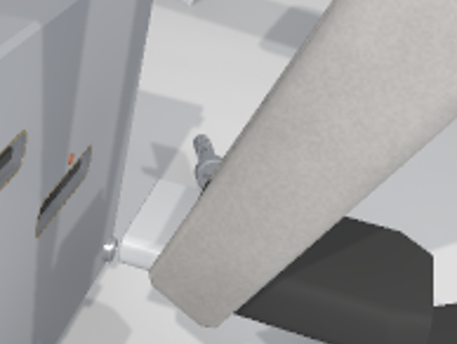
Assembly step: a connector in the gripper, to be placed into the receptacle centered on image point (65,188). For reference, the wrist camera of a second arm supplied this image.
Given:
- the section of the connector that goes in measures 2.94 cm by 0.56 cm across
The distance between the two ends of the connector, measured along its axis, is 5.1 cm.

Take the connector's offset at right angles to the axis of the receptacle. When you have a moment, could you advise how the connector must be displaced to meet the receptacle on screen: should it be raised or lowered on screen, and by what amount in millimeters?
Raised, 1.2 mm

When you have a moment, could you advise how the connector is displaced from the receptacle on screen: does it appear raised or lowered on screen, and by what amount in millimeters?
Lowered, 1.2 mm

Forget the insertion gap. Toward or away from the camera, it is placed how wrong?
Too far away from the camera
